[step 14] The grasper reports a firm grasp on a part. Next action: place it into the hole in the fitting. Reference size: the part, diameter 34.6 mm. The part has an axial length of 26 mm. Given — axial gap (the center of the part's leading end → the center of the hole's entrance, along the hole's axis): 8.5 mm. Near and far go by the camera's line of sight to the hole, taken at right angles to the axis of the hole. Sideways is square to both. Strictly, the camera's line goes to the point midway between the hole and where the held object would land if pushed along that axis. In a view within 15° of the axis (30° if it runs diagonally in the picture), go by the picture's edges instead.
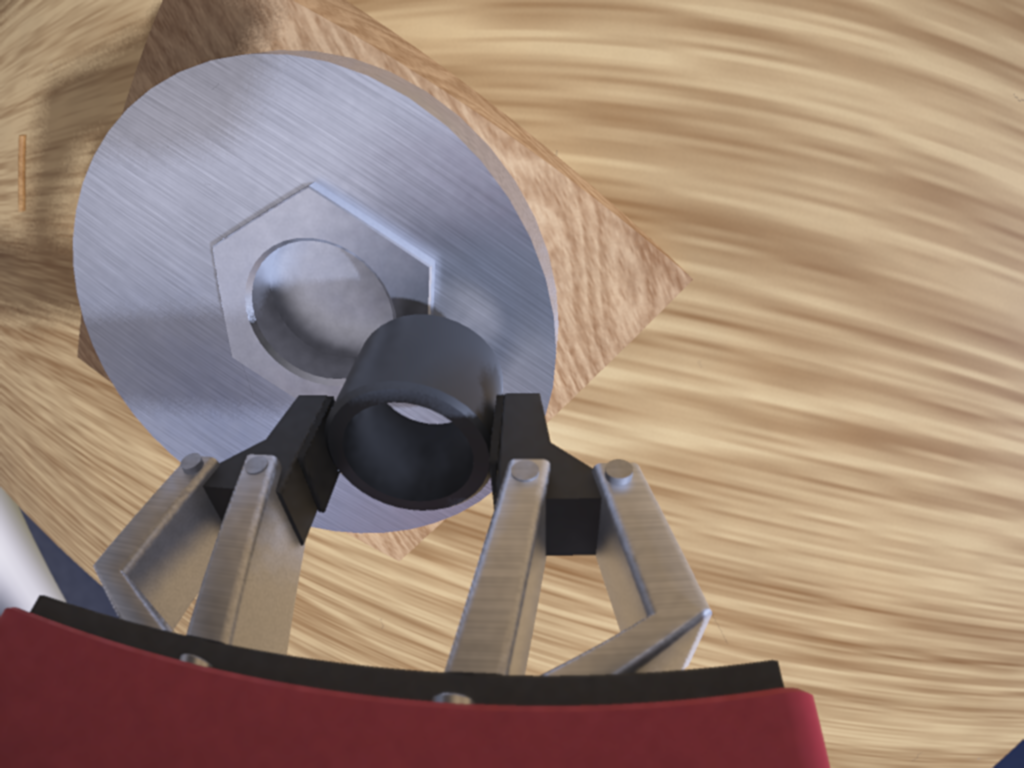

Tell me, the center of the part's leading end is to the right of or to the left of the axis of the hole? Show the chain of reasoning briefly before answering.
Leading end at [428, 379], hole at [317, 316]
Gap along the axis ≈ 8.5 mm
Pushed straight in, it lands at [436, 360]
Its miss has a component of 125.4 px to the right
Scale that way ≈ 4.05 px/mm
Offset = 125.4 / 4.05 = 31.0 mm
=> Right

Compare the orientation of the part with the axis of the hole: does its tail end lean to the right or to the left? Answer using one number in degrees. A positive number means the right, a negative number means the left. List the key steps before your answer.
Leading end at [428, 379]
20 mm back along its center line: [412, 436]
If it were straight, that would be at [406, 435]
The difference has a component of 5.1 px to the right
At about 4.86 px/mm, that's 5.1 / 4.86 = 1.0 mm
Its tail end leans asin(1.0 / 20) = 3° that way, so its leading end points to the left
=> 3
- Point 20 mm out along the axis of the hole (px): [282, 360]
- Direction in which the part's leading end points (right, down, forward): [0.05, -0.58, 0.81]
